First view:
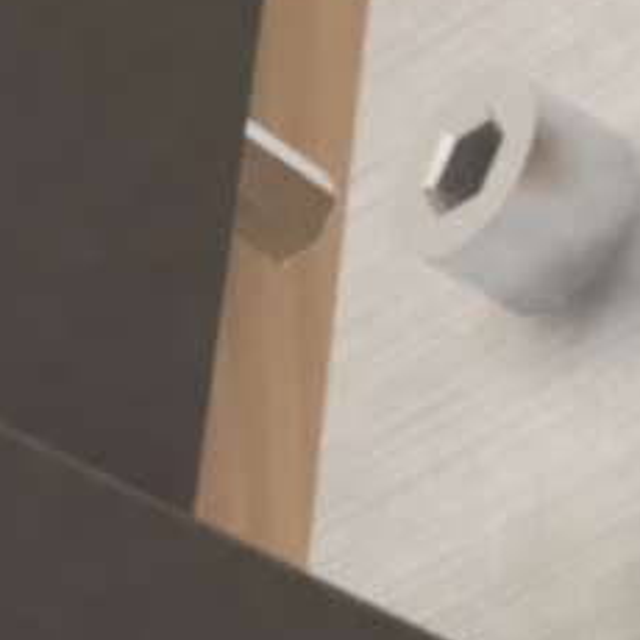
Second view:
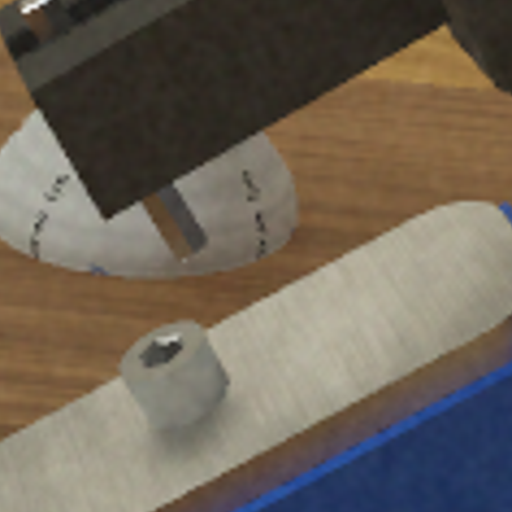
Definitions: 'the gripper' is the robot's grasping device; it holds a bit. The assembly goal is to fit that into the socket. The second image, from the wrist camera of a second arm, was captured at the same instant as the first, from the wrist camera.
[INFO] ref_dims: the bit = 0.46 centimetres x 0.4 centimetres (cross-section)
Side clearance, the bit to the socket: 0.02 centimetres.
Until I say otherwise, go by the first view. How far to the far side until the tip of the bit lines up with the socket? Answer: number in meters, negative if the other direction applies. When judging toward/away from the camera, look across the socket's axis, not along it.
0.0058

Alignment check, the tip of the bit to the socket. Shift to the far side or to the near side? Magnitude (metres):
Far side, 0.0058 m

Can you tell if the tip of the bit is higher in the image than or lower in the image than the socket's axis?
Lower

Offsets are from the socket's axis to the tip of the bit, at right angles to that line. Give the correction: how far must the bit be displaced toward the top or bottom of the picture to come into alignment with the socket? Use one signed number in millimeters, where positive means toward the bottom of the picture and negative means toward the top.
-5.8 mm

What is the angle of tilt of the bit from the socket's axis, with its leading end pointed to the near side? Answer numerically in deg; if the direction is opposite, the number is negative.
-0.5
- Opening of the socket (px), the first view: (462, 161)
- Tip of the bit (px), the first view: (307, 222)
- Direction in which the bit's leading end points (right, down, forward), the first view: [0.63, 0.53, 0.57]
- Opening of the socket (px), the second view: (161, 351)
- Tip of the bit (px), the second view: (192, 249)
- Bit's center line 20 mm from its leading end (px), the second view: (97, 96)
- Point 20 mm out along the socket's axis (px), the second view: (77, 202)
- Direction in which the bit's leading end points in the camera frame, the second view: [0.48, 0.74, 0.47]
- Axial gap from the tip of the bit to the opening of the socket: 0.0088 m
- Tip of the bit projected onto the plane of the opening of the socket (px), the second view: (227, 313)
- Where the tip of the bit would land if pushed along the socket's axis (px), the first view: (456, 302)

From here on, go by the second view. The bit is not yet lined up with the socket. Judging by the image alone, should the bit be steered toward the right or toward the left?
Toward the left

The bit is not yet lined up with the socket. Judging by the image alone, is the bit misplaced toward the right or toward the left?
Toward the right
